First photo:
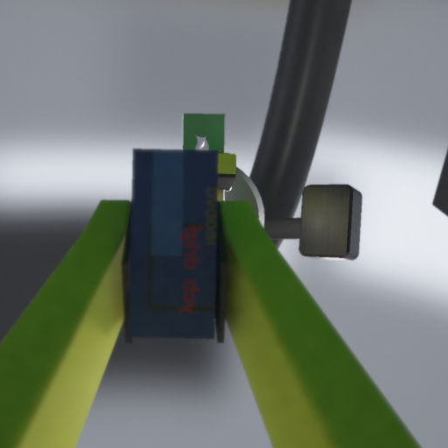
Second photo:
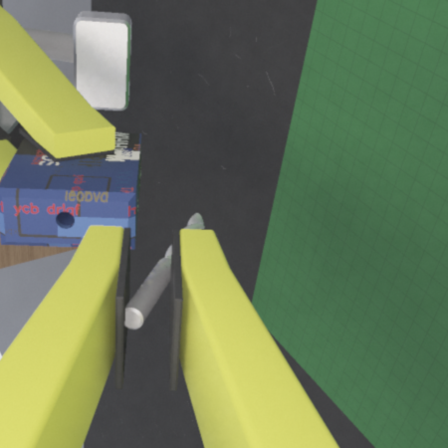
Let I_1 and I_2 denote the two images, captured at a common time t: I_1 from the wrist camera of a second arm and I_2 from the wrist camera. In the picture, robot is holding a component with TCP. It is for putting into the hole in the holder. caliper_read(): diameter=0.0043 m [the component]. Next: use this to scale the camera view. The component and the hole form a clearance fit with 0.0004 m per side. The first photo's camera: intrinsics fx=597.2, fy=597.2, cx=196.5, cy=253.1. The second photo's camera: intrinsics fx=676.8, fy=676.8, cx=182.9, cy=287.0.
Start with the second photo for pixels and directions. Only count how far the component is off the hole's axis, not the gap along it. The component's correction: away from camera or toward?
Away from the camera.
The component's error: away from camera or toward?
Toward the camera.
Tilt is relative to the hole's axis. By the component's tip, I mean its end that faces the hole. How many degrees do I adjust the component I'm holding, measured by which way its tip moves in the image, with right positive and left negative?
-16°
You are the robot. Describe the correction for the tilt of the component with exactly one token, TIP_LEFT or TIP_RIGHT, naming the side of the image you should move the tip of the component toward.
TIP_LEFT
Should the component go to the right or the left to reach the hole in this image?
The left
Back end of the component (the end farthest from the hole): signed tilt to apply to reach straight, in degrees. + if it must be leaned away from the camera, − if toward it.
4°
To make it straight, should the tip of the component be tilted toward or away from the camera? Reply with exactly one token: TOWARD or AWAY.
TOWARD
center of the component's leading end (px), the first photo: (199, 133)
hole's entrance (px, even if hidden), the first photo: (181, 251)
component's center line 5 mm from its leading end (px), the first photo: (200, 141)
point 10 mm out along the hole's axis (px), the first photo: (181, 252)
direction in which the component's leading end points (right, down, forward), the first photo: [-0.08, -0.28, -0.96]
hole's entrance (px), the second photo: (65, 220)
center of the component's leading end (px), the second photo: (199, 220)
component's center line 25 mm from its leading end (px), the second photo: (175, 255)
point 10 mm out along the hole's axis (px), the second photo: (60, 236)
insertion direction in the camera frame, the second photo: [-0.02, -0.50, 0.86]
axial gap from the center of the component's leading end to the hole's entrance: 7.0 mm
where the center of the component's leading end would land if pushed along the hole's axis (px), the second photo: (198, 209)
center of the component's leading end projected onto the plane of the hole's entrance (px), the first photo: (199, 128)
